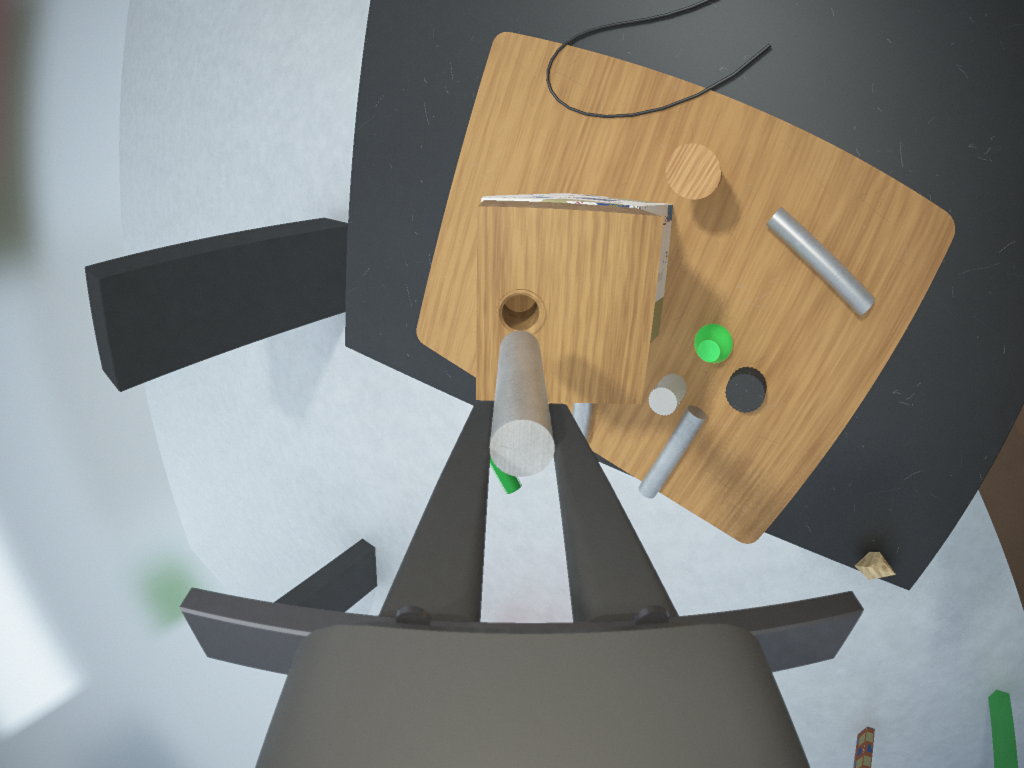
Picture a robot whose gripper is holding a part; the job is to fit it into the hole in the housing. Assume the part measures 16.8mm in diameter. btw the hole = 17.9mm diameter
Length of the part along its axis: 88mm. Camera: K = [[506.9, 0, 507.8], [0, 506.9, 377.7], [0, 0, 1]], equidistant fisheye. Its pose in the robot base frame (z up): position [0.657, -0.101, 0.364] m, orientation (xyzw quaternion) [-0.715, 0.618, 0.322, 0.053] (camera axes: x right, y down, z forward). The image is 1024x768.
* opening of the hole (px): (520, 313)
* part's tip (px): (519, 349)
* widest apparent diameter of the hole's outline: 38 px
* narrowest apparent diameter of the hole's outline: 36 px
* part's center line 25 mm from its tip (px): (520, 369)
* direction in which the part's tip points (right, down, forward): [0.01, -0.35, 0.94]
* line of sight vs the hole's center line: 16°
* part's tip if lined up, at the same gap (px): (522, 334)
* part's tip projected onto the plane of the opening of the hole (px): (518, 327)

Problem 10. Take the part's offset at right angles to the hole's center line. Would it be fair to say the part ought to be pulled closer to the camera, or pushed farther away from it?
pulled

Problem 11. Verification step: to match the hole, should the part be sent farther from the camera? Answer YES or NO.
NO

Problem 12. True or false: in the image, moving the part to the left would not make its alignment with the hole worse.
False

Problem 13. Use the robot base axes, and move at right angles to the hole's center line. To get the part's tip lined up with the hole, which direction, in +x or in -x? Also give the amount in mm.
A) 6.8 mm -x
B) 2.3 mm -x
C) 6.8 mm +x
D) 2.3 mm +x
C

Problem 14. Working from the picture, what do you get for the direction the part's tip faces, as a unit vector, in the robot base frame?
[-0.05, 0.51, -0.86]

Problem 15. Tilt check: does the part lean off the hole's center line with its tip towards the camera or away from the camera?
away
